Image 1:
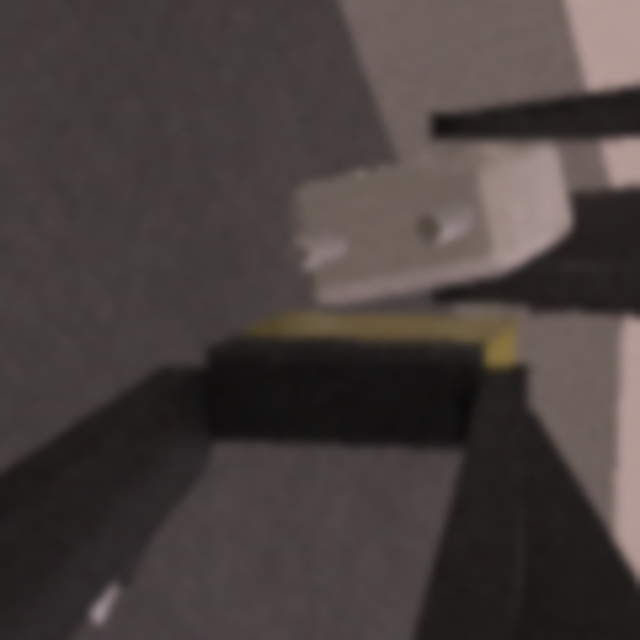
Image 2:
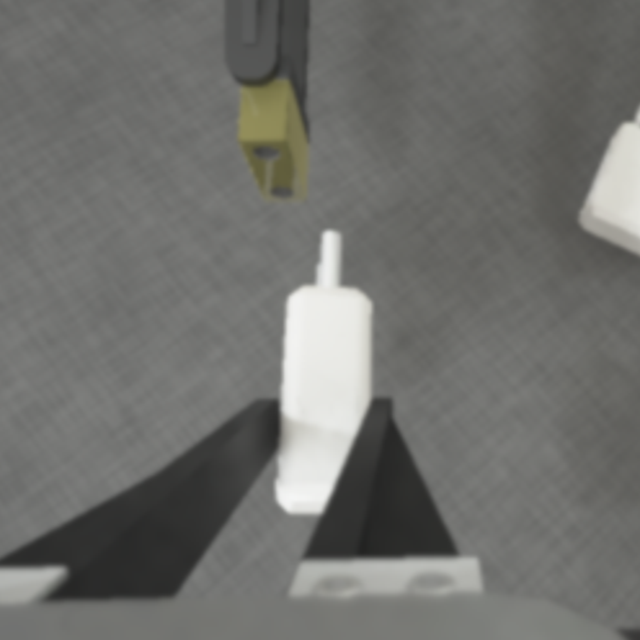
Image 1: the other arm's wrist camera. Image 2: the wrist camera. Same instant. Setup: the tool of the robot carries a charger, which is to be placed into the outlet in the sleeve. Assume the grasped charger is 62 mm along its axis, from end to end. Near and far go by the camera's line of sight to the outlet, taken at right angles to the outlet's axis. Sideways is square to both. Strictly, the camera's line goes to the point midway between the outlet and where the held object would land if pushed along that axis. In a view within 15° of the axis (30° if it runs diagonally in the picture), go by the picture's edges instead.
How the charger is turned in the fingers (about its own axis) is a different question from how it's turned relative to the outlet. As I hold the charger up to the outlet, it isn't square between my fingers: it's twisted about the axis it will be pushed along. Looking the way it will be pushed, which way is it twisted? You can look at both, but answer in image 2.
Clockwise
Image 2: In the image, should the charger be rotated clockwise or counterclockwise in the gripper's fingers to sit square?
counterclockwise
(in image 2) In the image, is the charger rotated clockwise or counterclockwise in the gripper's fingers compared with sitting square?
clockwise
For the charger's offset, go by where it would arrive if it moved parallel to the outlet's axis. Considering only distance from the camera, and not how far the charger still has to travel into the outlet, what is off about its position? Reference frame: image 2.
It is too far from the camera
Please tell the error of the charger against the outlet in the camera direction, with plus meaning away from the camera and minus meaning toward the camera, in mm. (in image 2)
+7.0 mm
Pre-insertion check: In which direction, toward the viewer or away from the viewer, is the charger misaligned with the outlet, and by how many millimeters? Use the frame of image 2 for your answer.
Away from the viewer, 7.0 mm
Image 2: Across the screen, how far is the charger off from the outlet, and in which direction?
13.8 mm to the right
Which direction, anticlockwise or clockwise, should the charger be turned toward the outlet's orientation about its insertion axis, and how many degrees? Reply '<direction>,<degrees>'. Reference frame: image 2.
anticlockwise,12
